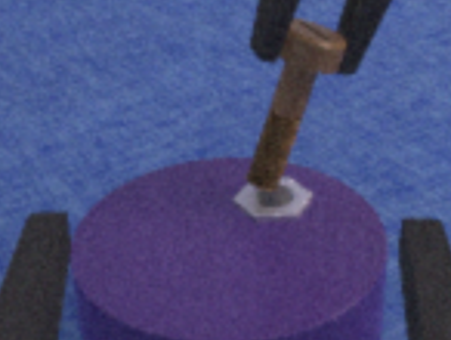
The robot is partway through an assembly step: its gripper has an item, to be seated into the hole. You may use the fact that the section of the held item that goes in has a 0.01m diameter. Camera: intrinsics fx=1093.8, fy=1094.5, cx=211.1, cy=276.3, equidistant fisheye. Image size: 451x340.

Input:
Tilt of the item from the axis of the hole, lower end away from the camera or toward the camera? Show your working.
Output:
If it were straight, the item would be seen about 58° from end-on
It's seen about 67° from end-on
Its back end leans 67 - 58 = 9° away from the camera, so its lower end points toward the camera
=> toward

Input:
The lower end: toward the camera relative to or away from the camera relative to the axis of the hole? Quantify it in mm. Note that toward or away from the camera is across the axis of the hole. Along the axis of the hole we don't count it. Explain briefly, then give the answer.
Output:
Lower end at x=261, y=183, hole at x=273, y=195
Gap along the axis ≈ 3.6 mm
Pushed straight in, it lands at x=262, y=194
Its miss has a component of 1.8 px away from the camera
Scale that way ≈ 1.91 px/mm
Offset = 1.8 / 1.91 = 0.9 mm
=> away, 0.9 mm

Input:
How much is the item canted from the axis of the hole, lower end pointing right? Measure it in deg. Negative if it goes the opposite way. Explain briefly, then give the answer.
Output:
Lower end at x=261, y=183
30 mm back along its center line: x=294, y=87
If it were straight, that would be at x=259, y=88
The difference has a component of 35.1 px right
At about 3.7 px/mm, that's 35.1 / 3.7 = 9.5 mm
Its back end leans asin(9.5 / 30) = 18° that way, so its lower end points left
=> -18
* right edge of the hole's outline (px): x=292, y=195
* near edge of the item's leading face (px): x=262, y=190
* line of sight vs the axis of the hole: 57°
